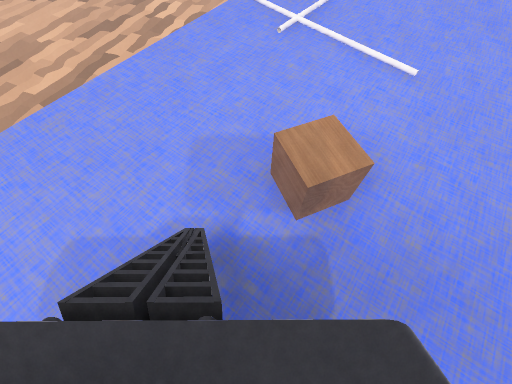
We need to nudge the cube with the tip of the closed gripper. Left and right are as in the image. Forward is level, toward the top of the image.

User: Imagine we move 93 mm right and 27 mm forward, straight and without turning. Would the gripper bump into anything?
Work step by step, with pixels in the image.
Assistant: Path of the gripper's tip: [195, 235] to [380, 186]
Height above the table: 13 mm to 13 mm
After 48 mm, a finger hits the cube at [303, 204].
Answer: Yes

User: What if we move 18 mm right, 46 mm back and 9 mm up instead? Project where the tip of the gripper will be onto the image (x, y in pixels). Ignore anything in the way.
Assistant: [225, 357]
